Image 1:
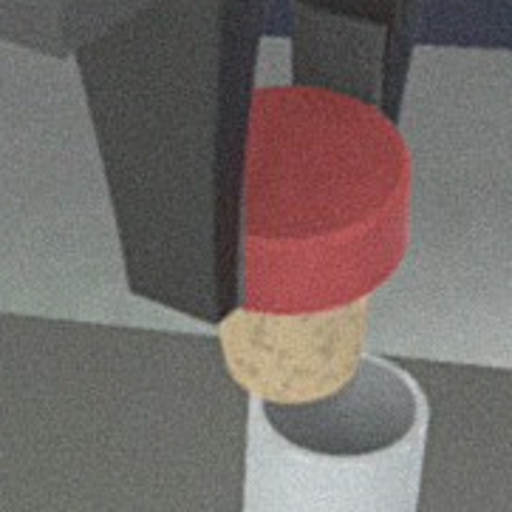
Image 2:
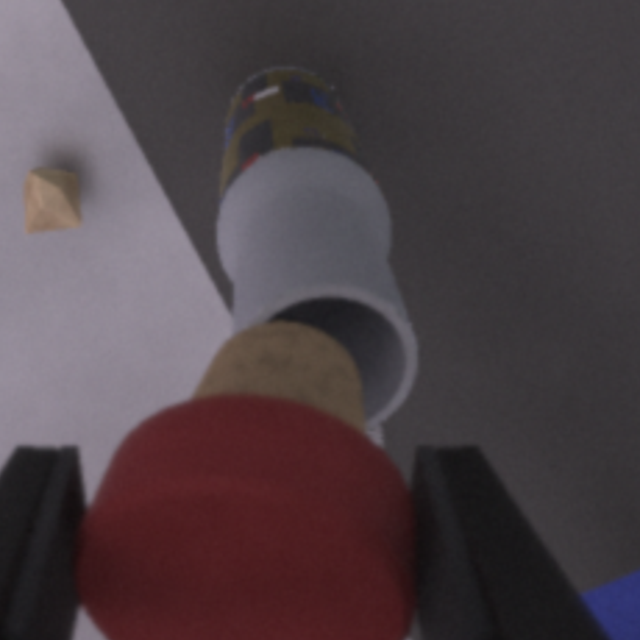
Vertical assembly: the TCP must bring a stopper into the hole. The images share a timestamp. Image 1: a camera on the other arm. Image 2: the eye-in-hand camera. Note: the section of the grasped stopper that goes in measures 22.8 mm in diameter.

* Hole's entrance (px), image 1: [339, 403]
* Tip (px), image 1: [292, 351]
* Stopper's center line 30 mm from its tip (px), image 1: [288, 194]
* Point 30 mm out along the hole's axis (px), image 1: [354, 239]
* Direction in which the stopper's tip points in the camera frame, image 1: [-0.03, 0.68, 0.73]
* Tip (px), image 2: [284, 388]
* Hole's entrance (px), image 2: [325, 368]
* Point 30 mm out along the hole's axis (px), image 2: [347, 515]
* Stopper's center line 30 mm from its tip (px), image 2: [247, 565]
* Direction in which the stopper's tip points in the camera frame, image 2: [0.16, -0.46, 0.87]
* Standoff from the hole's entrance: 12 mm
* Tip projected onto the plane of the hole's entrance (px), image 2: [280, 339]
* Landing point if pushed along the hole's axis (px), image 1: [288, 414]

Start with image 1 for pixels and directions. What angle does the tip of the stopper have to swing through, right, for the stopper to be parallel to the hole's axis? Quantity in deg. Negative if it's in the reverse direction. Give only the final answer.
-4

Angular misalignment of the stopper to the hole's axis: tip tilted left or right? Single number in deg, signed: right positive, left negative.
4

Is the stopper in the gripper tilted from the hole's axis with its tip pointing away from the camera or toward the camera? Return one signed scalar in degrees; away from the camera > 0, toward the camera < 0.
8

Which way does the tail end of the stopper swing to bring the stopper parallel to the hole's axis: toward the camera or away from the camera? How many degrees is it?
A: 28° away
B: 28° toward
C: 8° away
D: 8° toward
C

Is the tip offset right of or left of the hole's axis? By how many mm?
Left, 7 mm
